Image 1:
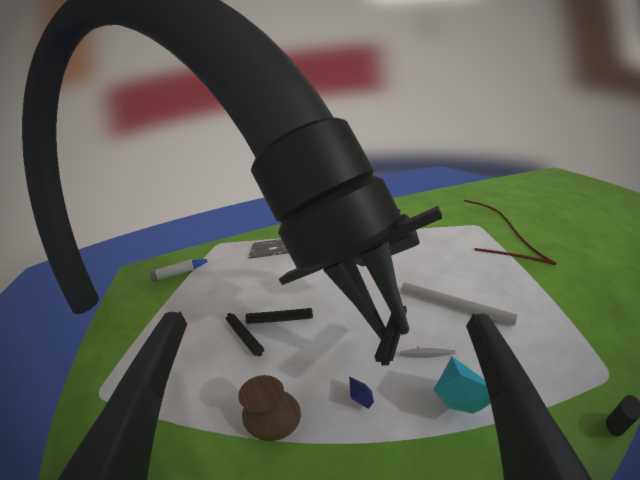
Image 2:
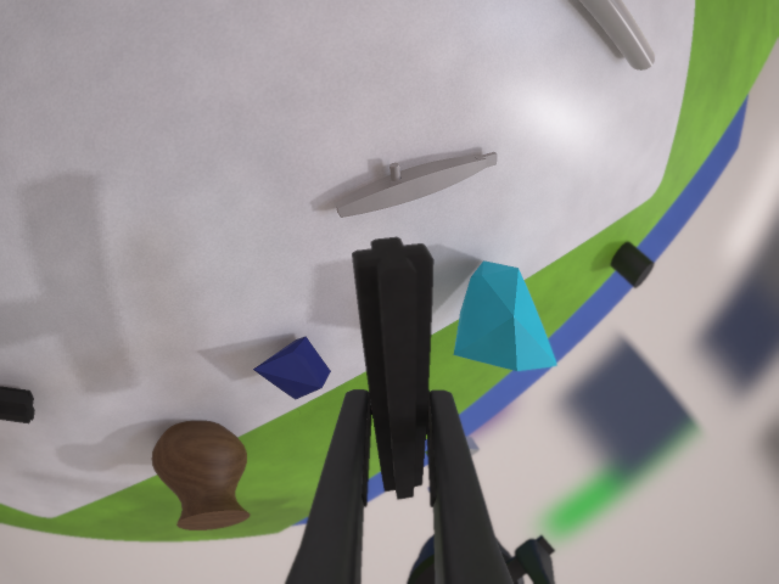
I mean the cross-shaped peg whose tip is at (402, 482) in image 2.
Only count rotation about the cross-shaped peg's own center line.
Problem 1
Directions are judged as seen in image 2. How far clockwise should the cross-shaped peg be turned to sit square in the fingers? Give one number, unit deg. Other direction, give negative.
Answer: 10

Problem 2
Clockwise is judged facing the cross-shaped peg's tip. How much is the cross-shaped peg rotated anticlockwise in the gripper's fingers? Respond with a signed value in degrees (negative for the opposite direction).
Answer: -10
